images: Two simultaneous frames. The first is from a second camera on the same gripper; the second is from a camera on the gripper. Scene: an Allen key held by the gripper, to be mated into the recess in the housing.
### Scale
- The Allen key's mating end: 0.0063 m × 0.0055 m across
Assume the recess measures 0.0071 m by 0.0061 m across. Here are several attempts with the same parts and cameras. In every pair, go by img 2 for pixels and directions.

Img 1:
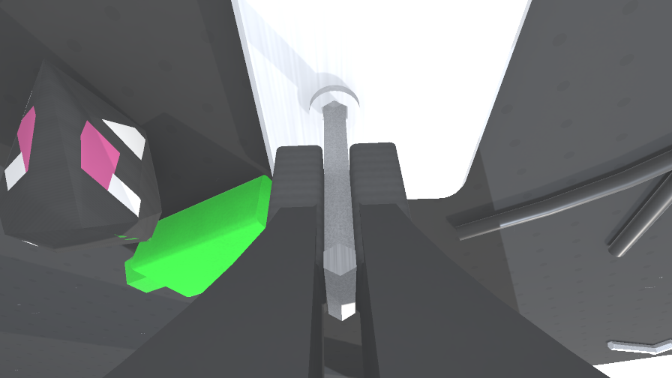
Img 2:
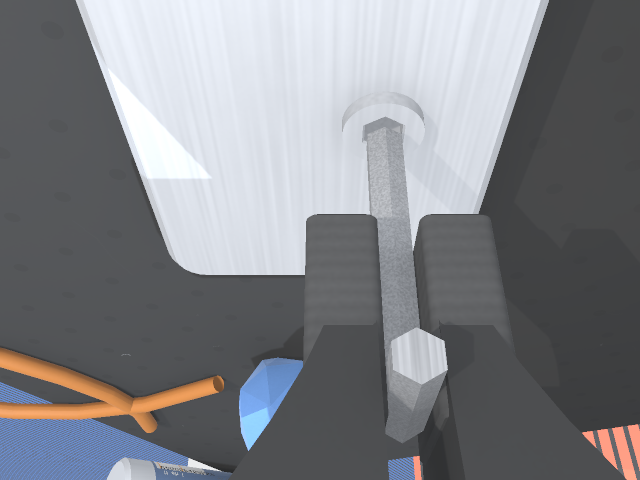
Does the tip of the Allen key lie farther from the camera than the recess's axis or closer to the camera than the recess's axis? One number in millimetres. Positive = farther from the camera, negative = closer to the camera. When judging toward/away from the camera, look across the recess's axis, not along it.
0.0
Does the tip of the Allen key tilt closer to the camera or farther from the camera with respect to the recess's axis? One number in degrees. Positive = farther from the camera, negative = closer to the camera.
0
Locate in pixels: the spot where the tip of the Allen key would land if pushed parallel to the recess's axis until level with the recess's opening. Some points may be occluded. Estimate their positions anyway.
[383, 134]

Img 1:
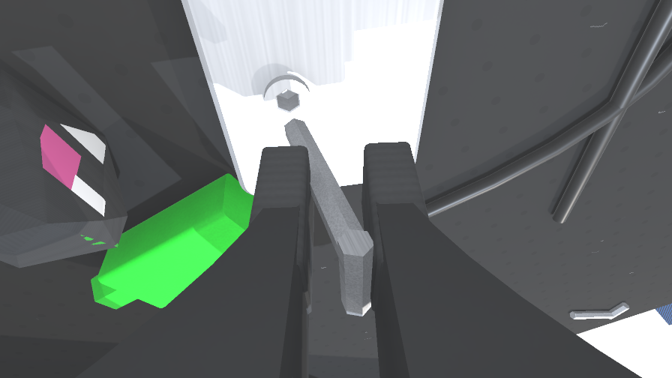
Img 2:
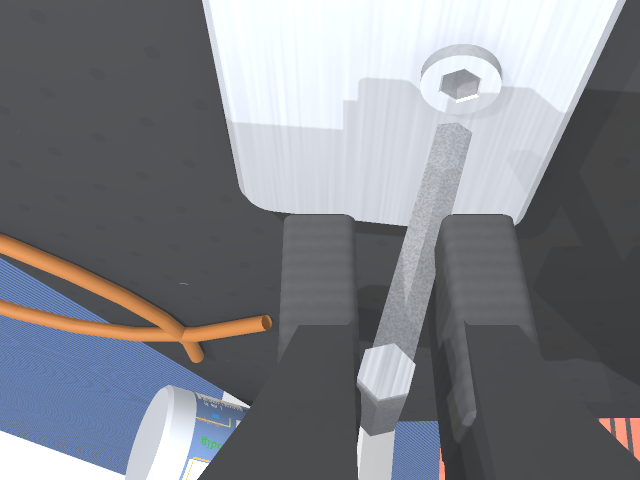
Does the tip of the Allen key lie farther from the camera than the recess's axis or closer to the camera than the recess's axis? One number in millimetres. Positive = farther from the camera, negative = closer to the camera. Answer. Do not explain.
-1.4
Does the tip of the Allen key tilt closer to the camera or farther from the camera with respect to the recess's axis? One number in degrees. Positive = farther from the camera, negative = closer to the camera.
-2
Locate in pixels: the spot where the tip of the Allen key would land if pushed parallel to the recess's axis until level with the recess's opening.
[456, 80]
